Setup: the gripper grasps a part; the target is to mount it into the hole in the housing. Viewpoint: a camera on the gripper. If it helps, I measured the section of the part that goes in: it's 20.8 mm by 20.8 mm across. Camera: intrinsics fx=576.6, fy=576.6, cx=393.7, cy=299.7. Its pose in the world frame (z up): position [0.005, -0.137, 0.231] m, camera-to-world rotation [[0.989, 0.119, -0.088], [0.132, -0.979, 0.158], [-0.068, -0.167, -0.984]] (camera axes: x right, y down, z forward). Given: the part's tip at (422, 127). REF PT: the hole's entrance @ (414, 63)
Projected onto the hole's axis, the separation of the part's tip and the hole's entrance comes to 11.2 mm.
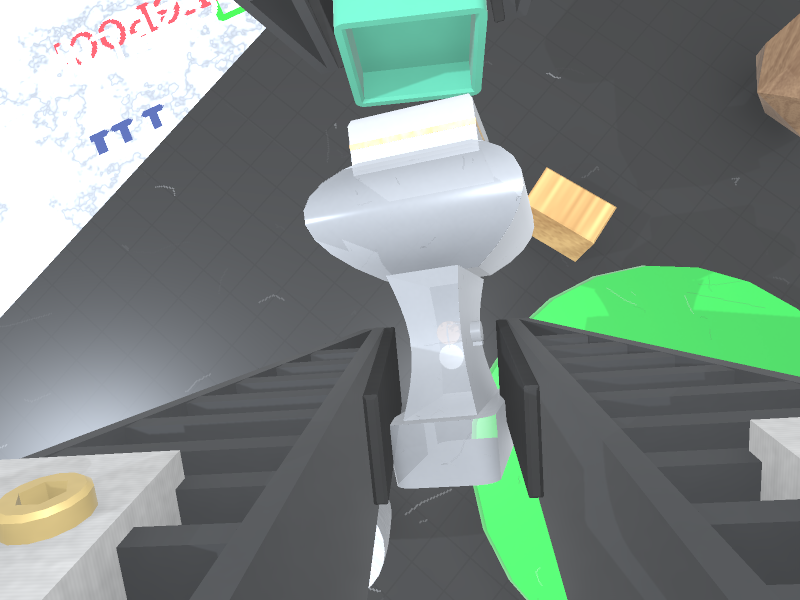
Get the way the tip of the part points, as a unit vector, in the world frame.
[-0.24, 0.96, 0.10]
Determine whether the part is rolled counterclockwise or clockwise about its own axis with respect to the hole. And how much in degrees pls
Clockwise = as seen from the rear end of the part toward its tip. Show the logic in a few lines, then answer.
Across its tip, its midline runs from (369, 138) to (477, 115)
Matched to the hole, that would run from (367, 135) to (477, 119)
So it's rolled about 11° counterclockwise
So: Counterclockwise, 11°
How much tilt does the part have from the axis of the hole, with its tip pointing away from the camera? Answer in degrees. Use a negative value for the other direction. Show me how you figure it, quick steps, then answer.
If it were straight, the part would be seen about 61° from end-on
It's seen about 70° from end-on
Its rear end leans 70 - 61 = 9° away from the camera, so its tip points towards the camera
So: -9
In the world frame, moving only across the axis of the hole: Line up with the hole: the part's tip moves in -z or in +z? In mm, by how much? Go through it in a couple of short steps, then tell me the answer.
Move right ≈ -0.6 mm, along [0.98, 0.19, 0.01]
Move away from the camera ≈ -2.3 mm, along [0.02, -0.04, -1.00]
z: -0.6 × 0.01 + -2.3 × -1.0 = 2.3 mm
So: +z, 2.3 mm
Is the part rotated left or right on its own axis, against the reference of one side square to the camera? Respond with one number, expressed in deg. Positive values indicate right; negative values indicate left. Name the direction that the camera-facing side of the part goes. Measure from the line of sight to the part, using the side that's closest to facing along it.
-11
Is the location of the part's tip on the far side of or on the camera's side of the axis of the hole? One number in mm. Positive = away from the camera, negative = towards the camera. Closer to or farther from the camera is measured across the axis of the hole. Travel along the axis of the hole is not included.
2.3
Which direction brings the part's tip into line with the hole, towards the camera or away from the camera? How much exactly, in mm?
Towards, 2.3 mm
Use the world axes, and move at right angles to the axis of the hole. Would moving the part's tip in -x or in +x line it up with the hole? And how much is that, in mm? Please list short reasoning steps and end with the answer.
Move right ≈ -0.6 mm, along [0.98, 0.19, 0.01]
Move away from the camera ≈ -2.3 mm, along [0.02, -0.04, -1.00]
x: -0.6 × 0.98 + -2.3 × 0.02 = -0.6 mm
So: -x, 0.6 mm
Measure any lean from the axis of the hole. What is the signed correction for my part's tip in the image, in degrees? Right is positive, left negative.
3°
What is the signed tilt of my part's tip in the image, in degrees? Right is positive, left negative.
-3°
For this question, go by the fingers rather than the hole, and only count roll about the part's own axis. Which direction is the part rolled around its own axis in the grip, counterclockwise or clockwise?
Counterclockwise
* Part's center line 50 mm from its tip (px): (458, 410)
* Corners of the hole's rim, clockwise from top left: (345, 31), (476, 16), (471, 90), (364, 101)
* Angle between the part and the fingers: 74°
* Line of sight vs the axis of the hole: 56°
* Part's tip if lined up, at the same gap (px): (418, 121)
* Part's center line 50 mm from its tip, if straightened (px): (442, 413)
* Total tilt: 9°
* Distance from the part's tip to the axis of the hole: 2.4 mm
